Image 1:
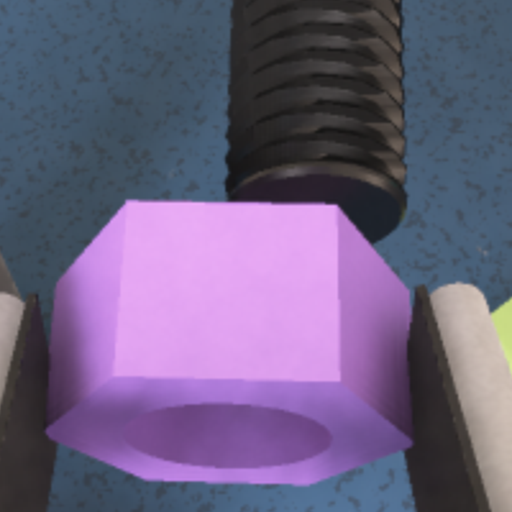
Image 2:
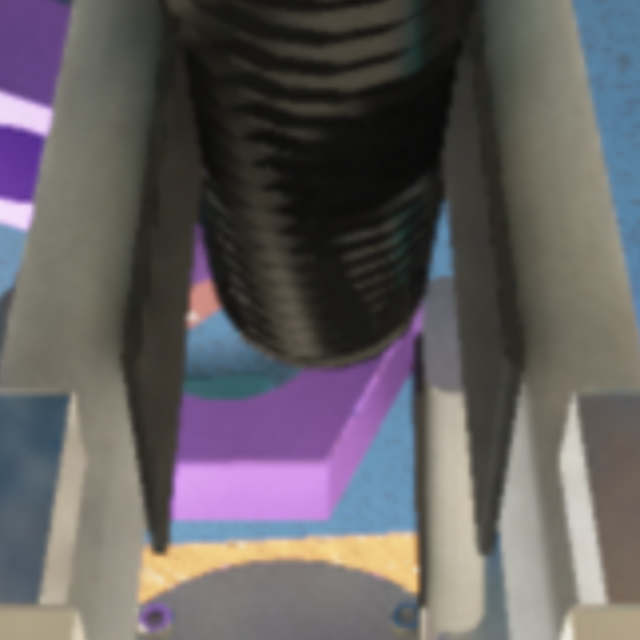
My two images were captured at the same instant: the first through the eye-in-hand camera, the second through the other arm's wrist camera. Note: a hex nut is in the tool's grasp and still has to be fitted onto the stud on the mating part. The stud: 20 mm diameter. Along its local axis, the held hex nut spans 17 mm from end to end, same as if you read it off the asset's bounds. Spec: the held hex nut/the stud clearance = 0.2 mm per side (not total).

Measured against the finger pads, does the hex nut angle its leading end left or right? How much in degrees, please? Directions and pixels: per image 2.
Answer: right, 3 degrees
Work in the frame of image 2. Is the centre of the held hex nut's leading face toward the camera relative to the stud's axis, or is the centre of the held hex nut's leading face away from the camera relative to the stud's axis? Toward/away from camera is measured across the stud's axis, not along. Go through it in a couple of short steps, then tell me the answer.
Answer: Image 2: leading end at x=228, y=295, stud at x=320, y=267
Image 1: leading end at x=231, y=284, stud at x=315, y=218
Let g be the gap along the axis, d the offset away from image 2's camera, and s the offset to the right in image 2
s ≈ -8.6 mm
In image 2 it looks 2.6 mm out along the axis: 0.37 g - 0.92 d - 0.08 s = 2.6
In image 1 it looks 6.7 mm out along the axis: 0.88 g + 0.46 d + 0.08 s = 6.7
Solving: g = 7.8 mm, d = 1.1 mm
Final answer: away
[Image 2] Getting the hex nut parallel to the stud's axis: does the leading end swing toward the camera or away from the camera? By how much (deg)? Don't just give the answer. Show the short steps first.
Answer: Leading end at x=228, y=295
10 mm back along its center line: x=234, y=337
If it were straight, that would be at x=234, y=331
The difference has a component of 6.3 px toward the camera
At about 9.6 px/mm, that's 6.3 / 9.6 = 0.7 mm
Its tail end leans asin(0.7 / 10) = 4° that way, so its leading end points away from the camera
Final answer: toward, 4 degrees
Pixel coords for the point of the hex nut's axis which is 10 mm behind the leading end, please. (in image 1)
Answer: x=229, y=373
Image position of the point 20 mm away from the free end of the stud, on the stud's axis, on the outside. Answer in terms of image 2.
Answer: x=320, y=341
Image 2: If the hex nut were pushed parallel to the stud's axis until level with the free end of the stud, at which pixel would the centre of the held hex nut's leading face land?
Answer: x=223, y=264
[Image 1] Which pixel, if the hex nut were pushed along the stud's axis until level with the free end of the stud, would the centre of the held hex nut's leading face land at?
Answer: x=234, y=217
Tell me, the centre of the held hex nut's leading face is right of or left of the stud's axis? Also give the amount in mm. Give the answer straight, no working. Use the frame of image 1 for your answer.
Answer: left, 8.6 mm
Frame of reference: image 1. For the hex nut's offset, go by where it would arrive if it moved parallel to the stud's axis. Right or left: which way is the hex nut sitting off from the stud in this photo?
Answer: left
